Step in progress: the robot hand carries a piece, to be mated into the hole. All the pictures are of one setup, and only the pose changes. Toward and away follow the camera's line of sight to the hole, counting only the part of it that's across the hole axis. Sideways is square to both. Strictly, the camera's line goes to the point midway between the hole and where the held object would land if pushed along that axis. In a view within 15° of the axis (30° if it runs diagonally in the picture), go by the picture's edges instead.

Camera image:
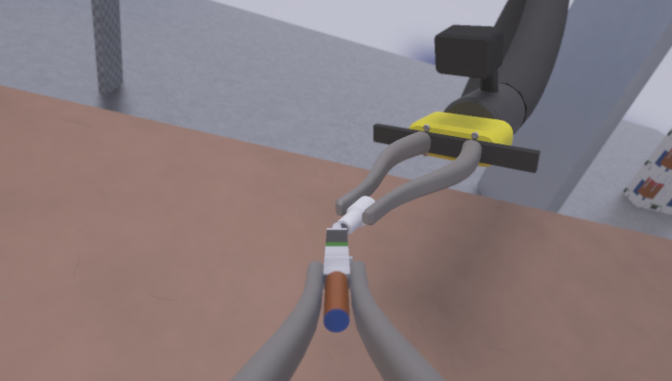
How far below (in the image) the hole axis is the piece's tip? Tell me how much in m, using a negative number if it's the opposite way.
-0.0023
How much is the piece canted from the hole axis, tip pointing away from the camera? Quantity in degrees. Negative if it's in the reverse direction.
31
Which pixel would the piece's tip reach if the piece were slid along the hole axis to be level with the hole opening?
[338, 225]
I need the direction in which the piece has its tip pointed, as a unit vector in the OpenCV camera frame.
[-0.08, -0.21, 0.97]

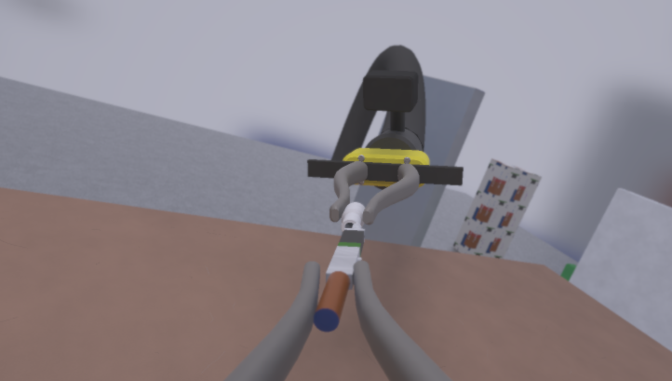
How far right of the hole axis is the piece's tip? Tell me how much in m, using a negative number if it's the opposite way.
0.0029
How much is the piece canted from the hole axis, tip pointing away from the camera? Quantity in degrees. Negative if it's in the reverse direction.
0
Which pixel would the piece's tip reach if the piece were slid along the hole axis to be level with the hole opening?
[357, 225]
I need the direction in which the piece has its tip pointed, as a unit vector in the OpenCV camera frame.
[0.08, -0.21, 0.97]

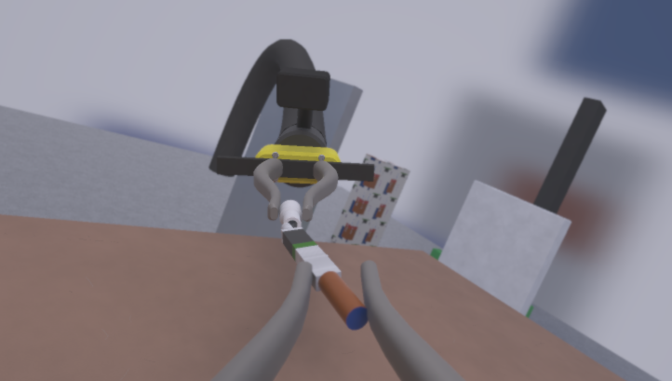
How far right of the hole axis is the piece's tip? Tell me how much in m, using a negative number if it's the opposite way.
-0.0028
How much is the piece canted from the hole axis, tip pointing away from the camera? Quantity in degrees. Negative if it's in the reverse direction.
-2
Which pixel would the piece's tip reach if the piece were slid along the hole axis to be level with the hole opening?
[285, 218]
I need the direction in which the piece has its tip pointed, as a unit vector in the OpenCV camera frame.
[-0.45, -0.23, 0.87]

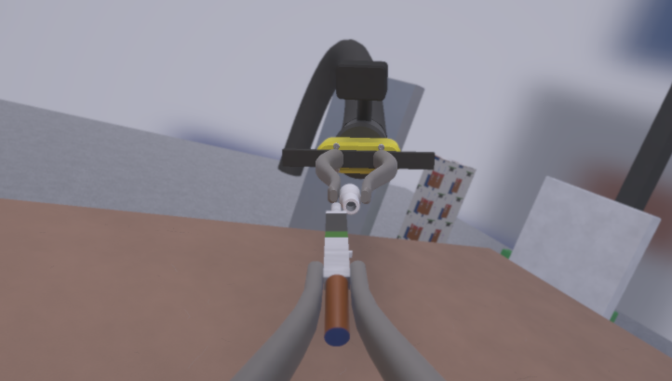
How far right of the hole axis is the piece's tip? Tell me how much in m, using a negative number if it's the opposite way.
-0.0066
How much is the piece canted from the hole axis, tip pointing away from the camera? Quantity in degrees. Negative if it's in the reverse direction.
-12
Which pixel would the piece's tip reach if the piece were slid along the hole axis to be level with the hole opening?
[336, 199]
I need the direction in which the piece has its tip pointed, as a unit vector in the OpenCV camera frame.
[-0.08, -0.41, 0.91]

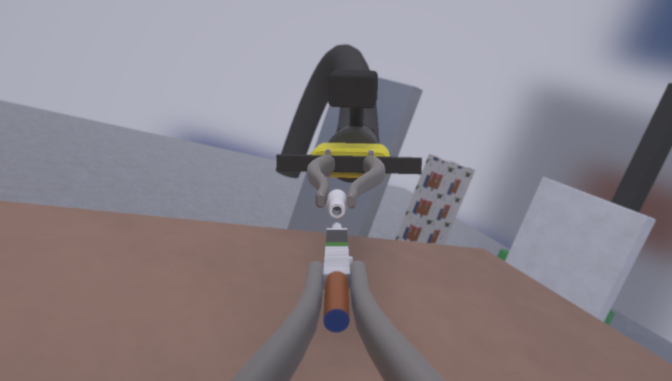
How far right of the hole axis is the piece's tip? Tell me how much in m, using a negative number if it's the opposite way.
0.0000
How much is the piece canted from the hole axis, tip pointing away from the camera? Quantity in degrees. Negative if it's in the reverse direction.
0
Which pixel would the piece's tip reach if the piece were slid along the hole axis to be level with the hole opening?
[336, 210]
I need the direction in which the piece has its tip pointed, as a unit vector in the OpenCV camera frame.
[-0.08, -0.21, 0.97]

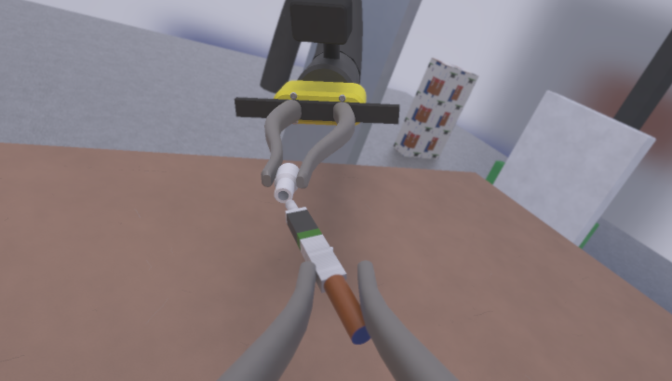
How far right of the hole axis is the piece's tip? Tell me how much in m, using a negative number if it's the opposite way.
0.0034
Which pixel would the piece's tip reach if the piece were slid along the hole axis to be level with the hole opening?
[291, 194]
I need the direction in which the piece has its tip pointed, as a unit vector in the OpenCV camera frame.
[-0.43, -0.44, 0.79]

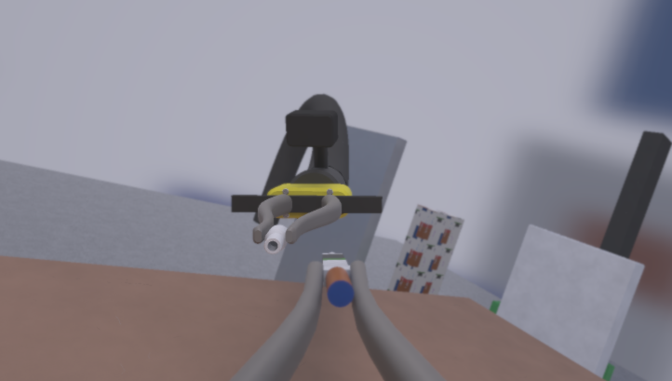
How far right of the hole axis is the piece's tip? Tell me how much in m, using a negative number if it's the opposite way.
0.0272
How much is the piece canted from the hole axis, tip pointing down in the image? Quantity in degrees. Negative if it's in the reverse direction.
8
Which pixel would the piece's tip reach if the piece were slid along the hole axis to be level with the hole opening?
[331, 249]
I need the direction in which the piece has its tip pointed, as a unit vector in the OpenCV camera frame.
[-0.13, 0.06, 0.99]

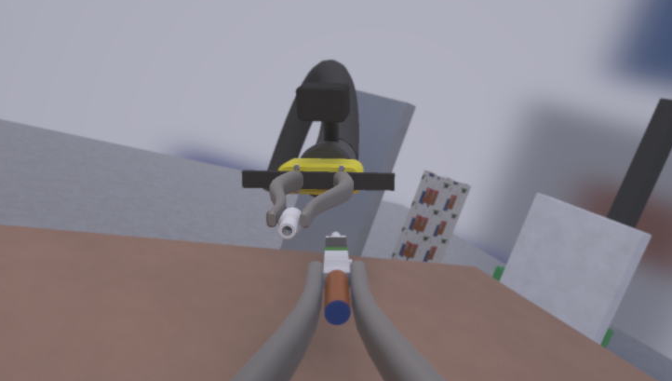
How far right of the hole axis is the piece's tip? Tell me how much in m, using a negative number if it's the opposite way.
0.0217
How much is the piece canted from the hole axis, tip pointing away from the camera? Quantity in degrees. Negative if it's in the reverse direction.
3
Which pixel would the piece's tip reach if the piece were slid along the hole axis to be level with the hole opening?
[335, 229]
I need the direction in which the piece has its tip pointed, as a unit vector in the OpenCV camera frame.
[-0.09, -0.13, 0.99]
